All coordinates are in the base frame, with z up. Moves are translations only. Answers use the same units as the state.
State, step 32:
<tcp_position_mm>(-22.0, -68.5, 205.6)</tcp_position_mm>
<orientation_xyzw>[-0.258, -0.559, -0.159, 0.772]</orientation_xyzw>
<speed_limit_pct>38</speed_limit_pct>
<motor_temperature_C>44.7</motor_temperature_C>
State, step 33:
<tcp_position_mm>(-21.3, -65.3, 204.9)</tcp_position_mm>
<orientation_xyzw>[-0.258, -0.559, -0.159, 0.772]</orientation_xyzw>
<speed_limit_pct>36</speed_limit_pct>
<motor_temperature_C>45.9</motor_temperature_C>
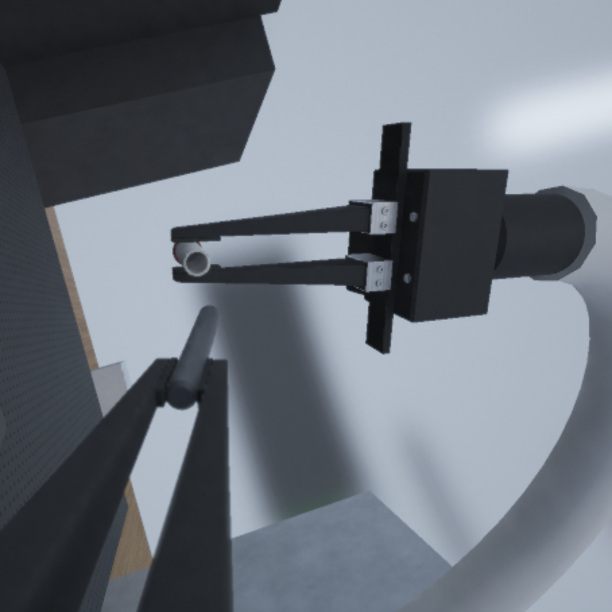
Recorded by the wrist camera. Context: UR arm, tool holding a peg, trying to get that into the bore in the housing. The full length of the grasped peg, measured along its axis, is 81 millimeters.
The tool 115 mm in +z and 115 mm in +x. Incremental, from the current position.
(115.0, 0.0, 115.0)
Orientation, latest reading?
[-0.258, -0.559, -0.159, 0.772]
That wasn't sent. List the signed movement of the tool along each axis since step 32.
(0.7, 3.2, -0.7)
